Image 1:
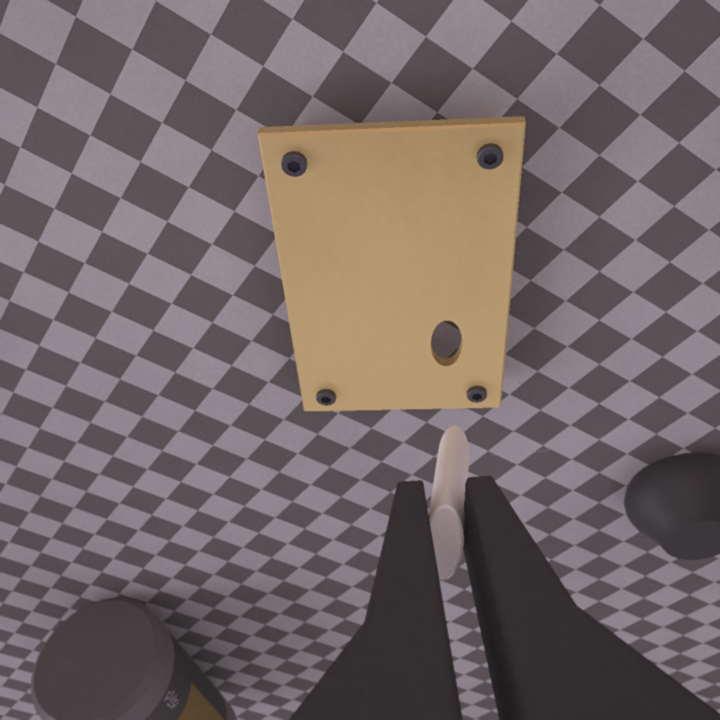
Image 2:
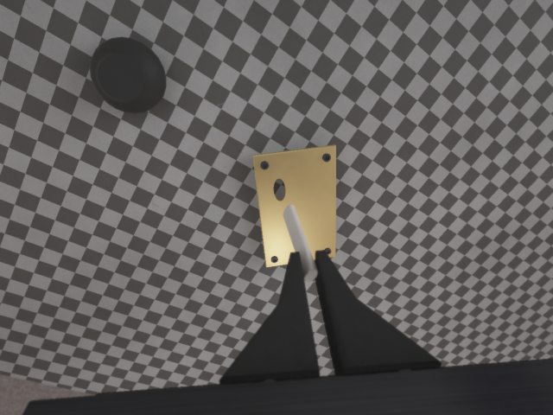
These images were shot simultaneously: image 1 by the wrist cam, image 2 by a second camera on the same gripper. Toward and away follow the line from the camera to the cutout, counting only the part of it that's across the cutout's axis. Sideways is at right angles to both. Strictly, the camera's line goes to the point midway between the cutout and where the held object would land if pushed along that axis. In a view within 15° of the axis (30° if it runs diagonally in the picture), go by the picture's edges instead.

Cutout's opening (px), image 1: (446, 343)
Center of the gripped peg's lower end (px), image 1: (453, 456)
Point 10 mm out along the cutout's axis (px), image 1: (448, 380)
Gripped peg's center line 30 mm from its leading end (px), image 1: (444, 537)
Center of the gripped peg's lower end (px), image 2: (288, 212)
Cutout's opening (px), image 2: (279, 190)
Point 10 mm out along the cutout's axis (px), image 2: (282, 197)
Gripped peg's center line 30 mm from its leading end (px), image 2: (309, 272)
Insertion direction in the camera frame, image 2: [-0.14, -0.43, 0.89]
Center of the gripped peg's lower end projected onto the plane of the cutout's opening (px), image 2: (279, 188)
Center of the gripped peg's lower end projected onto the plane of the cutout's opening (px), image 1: (446, 346)
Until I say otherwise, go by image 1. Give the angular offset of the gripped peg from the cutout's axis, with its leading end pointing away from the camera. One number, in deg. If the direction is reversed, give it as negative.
29
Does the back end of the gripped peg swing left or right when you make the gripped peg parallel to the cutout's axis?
Right
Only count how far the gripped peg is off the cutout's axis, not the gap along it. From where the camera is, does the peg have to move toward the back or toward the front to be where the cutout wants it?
front
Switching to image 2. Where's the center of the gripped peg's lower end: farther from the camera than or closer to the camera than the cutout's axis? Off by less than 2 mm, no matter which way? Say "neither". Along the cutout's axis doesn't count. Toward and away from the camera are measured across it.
neither
